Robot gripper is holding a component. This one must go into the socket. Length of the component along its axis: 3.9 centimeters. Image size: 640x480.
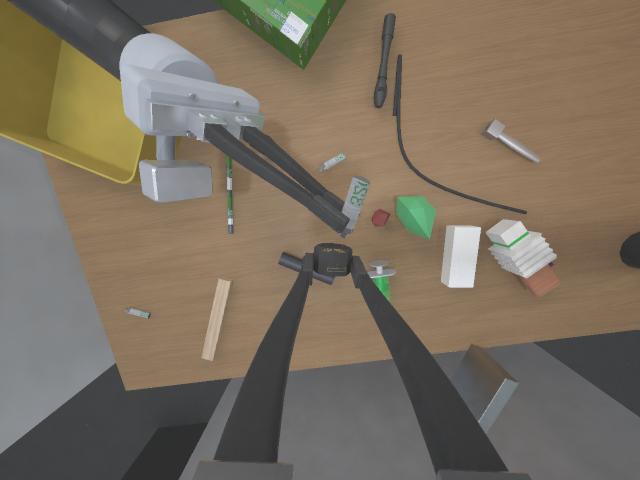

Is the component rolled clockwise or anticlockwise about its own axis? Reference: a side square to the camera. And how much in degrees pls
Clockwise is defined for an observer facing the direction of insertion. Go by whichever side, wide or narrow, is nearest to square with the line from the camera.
Can't tell exactly from this view: somewhere between 36° clockwise and 34° anticlockwise. A closer look or another angle would help.

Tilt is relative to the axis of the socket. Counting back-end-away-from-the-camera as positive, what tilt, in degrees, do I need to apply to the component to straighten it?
33 degrees

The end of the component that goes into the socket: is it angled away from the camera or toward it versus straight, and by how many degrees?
Away from the camera, 33°

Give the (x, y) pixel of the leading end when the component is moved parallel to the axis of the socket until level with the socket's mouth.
(341, 246)

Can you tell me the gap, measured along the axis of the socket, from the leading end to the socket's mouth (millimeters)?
5.8

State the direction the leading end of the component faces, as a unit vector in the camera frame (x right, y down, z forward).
[-0.18, 0.72, 0.67]

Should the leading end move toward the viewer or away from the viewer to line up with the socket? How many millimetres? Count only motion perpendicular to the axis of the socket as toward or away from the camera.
Can't tell exactly from this view: probably between 6.0 mm toward and 9.0 mm away. A closer look or another angle would help.

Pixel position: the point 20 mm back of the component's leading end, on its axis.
(351, 210)

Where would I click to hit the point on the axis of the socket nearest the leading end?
(333, 236)

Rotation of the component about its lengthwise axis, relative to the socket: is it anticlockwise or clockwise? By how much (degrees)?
Can't tell exactly from this view: somewhere between 80° clockwise and 11° clockwise. I'd look again from closer, or from another side.

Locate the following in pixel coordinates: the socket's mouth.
(332, 245)

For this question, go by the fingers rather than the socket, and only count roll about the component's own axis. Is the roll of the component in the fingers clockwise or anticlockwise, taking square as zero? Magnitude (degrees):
Unclear from this view: probably between 41° clockwise and 28° anticlockwise. I'd look again from closer, or from another side.

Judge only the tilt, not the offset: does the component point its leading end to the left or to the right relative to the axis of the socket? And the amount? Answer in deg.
10° left

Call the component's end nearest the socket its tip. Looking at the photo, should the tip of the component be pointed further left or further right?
It should be pointed further right.
